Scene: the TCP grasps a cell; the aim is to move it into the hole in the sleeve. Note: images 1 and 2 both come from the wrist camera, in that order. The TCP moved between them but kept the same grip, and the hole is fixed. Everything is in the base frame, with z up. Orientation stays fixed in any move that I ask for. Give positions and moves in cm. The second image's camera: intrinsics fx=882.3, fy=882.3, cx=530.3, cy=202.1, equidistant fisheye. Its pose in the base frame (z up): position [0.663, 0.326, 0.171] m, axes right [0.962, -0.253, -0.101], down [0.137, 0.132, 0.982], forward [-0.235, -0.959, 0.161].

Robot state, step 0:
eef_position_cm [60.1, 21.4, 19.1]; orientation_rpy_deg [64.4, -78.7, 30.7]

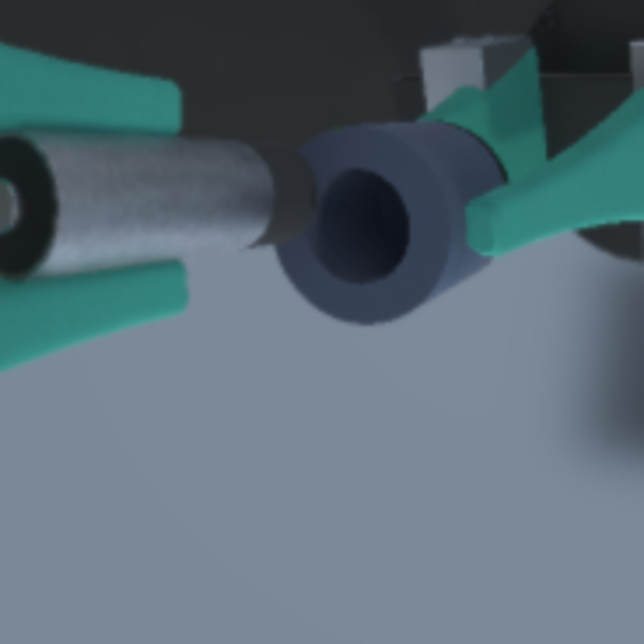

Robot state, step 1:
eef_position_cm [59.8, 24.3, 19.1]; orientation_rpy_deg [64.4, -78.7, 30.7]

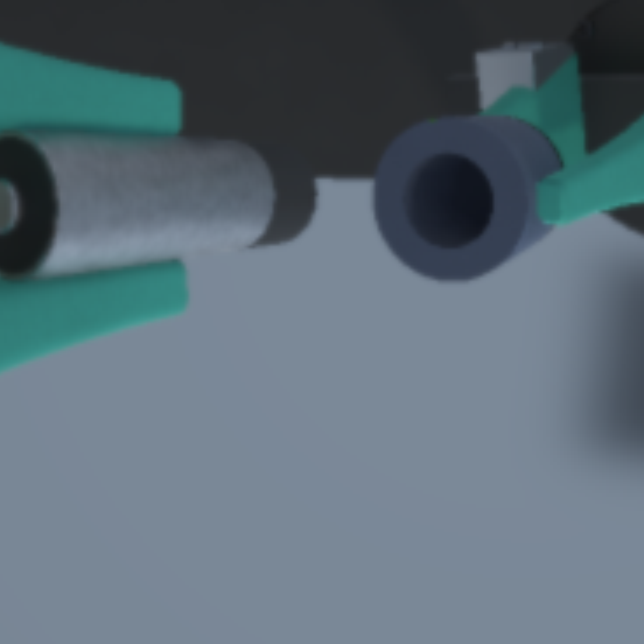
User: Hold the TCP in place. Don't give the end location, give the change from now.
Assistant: [0.0, 0.0, 0.0]
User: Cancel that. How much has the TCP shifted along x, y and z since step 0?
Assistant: [-0.3, 2.9, 0.0]
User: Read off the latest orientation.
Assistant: [64.4, -78.7, 30.7]
